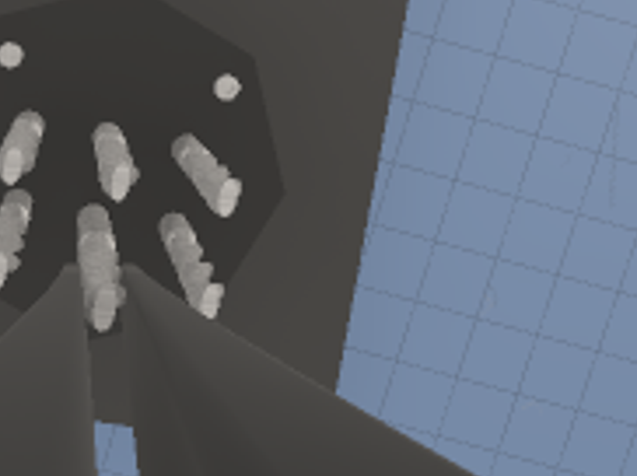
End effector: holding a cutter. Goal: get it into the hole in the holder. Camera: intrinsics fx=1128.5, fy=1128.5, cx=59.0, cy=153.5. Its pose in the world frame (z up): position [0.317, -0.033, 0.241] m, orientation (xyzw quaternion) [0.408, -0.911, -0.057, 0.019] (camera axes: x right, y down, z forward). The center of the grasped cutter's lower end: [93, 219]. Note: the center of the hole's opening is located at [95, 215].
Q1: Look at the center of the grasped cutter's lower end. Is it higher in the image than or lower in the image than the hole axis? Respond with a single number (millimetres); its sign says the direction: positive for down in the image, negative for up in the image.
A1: -2
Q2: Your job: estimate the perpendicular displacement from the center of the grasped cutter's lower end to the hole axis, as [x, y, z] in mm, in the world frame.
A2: [-1.8, 0.6, 0.0]
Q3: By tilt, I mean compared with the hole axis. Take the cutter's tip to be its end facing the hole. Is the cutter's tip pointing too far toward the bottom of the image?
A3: Yes
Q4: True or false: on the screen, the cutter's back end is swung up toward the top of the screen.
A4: True
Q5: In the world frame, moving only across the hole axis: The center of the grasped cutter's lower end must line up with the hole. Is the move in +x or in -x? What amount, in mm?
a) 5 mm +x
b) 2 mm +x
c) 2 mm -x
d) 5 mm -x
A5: c
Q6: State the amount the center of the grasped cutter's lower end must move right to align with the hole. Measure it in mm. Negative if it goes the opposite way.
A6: 1
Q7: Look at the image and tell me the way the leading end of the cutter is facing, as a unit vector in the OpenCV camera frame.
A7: [0.01, -0.07, 1.00]
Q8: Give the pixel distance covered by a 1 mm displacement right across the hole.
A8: 5.1
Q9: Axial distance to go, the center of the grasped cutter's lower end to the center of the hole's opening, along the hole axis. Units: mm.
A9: Unclear from nearly end-on: roughly 10 to 33 mm. A look from the side would help.
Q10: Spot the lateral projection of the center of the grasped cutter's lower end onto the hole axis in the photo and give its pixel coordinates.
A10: [97, 228]
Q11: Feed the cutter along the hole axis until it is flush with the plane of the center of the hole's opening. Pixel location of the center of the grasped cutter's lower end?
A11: [91, 207]
